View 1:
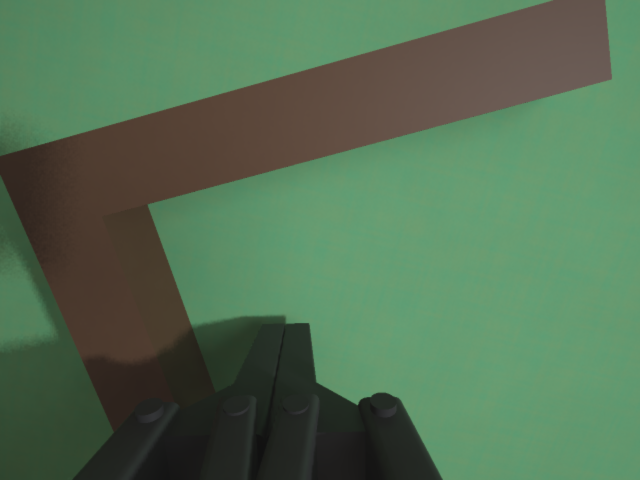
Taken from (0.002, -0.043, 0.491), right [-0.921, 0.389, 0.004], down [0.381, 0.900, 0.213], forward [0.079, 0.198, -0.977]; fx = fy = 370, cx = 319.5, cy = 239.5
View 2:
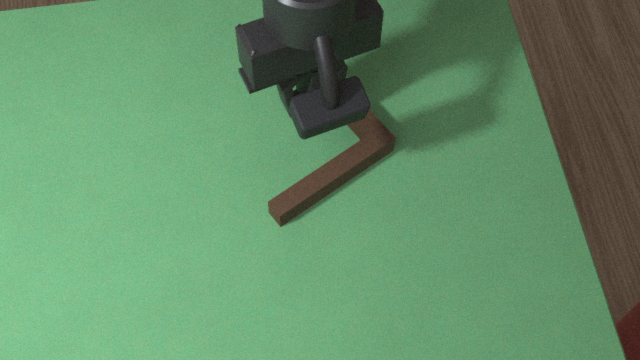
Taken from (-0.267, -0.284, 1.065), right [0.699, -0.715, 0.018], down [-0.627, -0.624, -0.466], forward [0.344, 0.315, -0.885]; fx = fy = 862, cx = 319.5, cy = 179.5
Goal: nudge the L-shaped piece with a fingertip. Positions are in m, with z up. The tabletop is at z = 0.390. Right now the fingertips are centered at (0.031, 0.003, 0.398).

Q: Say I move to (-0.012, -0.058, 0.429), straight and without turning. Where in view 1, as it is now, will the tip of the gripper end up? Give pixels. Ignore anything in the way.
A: (371, 33)

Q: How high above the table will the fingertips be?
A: 0.039 m

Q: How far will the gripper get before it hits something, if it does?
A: All the way
